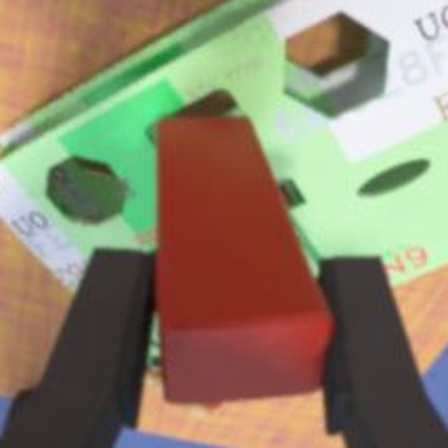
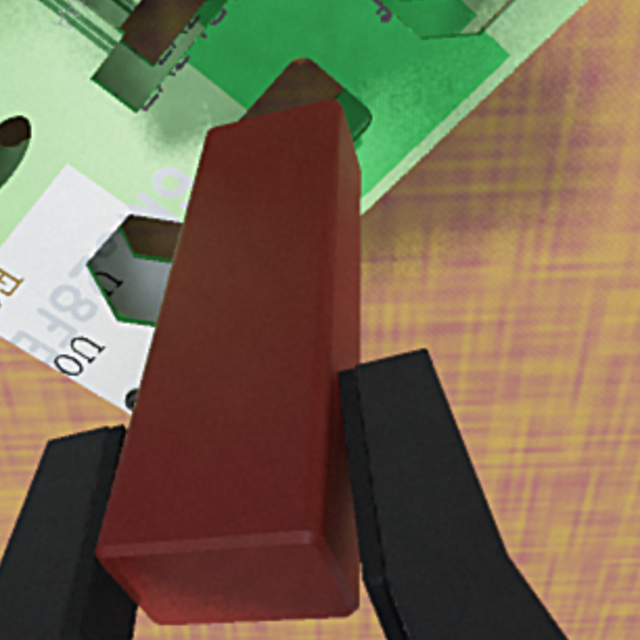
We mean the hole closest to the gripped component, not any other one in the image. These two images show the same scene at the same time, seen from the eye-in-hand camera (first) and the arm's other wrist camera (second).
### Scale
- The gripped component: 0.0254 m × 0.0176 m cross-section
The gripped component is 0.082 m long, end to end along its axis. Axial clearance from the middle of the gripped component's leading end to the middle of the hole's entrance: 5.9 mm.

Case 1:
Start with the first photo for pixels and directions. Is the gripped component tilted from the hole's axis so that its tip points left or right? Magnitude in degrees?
7° left
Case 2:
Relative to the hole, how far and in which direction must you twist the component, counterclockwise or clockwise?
Twist it 31° counterclockwise.
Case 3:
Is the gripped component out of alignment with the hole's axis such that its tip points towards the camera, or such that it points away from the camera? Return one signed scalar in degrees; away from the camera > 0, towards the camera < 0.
9
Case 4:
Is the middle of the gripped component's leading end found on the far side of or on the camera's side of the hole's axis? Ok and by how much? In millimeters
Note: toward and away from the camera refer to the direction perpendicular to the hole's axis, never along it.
0.1 mm to the far side
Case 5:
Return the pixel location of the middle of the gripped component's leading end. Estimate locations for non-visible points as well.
(204, 146)
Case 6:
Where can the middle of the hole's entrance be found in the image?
(200, 134)
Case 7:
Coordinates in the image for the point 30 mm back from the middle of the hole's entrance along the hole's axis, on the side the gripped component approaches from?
(191, 199)
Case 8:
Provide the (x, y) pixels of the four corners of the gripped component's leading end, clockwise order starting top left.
(158, 120), (248, 117), (247, 171), (160, 174)
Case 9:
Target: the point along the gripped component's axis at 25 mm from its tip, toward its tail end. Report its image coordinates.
(212, 190)
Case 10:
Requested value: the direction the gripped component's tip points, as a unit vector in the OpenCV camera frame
[-0.13, -0.40, 0.91]
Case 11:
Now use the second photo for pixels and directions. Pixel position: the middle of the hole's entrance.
(291, 137)
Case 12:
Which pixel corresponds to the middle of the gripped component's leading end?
(284, 151)
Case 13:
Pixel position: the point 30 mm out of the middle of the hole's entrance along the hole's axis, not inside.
(296, 214)
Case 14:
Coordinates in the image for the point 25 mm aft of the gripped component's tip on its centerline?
(272, 240)
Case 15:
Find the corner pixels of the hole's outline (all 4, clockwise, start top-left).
(301, 50), (378, 117), (282, 214), (206, 156)
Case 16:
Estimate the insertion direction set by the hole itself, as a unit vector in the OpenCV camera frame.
[0.01, -0.52, 0.86]
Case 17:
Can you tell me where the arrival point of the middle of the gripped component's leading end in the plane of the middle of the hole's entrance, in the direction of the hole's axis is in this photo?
(283, 138)
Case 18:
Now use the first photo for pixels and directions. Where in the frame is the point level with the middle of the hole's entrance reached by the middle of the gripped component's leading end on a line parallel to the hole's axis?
(205, 135)
